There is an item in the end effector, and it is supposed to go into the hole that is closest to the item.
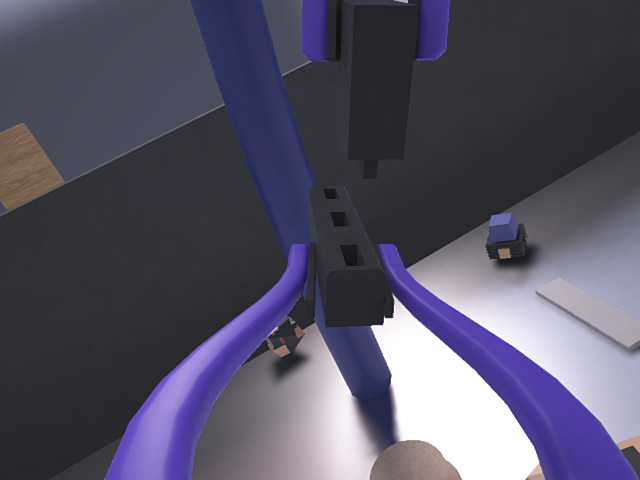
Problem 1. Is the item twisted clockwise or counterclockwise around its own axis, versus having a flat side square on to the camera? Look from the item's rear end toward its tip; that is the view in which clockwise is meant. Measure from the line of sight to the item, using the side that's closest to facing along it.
counterclockwise

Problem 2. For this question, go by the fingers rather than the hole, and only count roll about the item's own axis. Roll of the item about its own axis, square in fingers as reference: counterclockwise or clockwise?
counterclockwise

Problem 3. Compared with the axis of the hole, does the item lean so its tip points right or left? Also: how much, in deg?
left, 1 degree

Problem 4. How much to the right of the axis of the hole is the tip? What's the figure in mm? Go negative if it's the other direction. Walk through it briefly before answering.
Tip at (365, 170), hole at (352, 254)
Gap along the axis ≈ 23.8 mm
Pushed straight in, it lands at (362, 254)
Its miss has a component of 10.1 px right
Scale that way ≈ 3.63 px/mm
Offset = 10.1 / 3.63 = 2.8 mm
=> +2.8

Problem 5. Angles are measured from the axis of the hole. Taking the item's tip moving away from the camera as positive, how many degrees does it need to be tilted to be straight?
-7°

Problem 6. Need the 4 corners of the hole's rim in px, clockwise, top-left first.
(339, 244), (357, 244), (366, 265), (346, 266)

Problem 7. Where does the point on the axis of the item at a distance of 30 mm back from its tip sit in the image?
(373, 45)

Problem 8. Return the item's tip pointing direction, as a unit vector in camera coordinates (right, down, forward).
[-0.01, 0.88, 0.48]

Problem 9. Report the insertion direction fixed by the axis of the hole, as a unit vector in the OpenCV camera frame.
[0.00, 0.93, 0.37]

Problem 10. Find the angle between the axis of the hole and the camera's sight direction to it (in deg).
66 degrees

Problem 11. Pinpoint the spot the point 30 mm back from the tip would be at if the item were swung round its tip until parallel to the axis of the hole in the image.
(369, 44)
